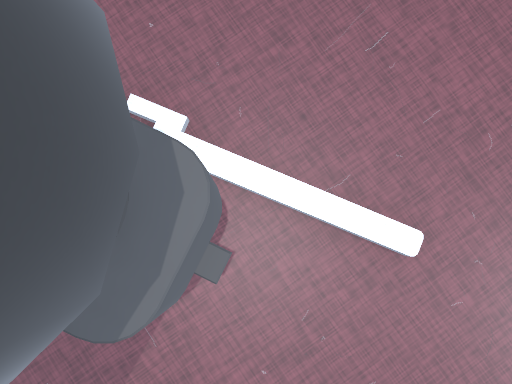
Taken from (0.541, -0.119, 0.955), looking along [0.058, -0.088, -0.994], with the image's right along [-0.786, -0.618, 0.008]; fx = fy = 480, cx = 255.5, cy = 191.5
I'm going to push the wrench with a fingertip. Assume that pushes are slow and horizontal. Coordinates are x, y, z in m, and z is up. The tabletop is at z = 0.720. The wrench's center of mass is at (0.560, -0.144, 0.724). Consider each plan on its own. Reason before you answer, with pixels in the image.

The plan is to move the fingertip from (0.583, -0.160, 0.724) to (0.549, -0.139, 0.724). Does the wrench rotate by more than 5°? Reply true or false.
Center of mass: (253, 177)
Path: (237, 123) to (264, 199)
Looking along the push, its line passes 0.001 m left of the center of mass.
That leaves almost no lever to turn it.
Answer: false

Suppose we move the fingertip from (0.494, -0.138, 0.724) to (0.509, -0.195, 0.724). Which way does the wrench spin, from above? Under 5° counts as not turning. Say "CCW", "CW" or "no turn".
Center of mass: (253, 177)
Path: (355, 273) to (400, 159)
Looking along the push, its line passes 0.062 m right of the center of mass.
Pushing on the right turns it counterclockwise.
Answer: CCW

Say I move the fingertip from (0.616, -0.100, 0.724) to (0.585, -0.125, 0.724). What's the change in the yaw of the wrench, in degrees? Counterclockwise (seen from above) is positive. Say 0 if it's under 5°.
Center of mass: (253, 177)
Path: (107, 177) to (189, 176)
Looking along the push, its line passes 0.001 m left of the center of mass.
That leaves almost no lever to turn it.
Answer: 0

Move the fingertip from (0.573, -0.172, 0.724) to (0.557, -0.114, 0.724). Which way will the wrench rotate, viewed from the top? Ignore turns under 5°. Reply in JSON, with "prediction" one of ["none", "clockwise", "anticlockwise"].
Center of mass: (253, 177)
Path: (267, 116) to (219, 229)
Looking along the push, its line passes 0.005 m right of the center of mass.
Pushing on the right turns it counterclockwise.
Answer: {"prediction": "anticlockwise"}

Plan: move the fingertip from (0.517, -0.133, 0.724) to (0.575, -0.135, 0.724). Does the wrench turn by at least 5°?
Center of mass: (253, 177)
Path: (311, 251) to (218, 172)
Looking along the push, its line passes 0.010 m left of the center of mass.
The fingertip meets that side 73° from head-on, so it slides along it, and the force ends up near the center of mass.
Answer: No.
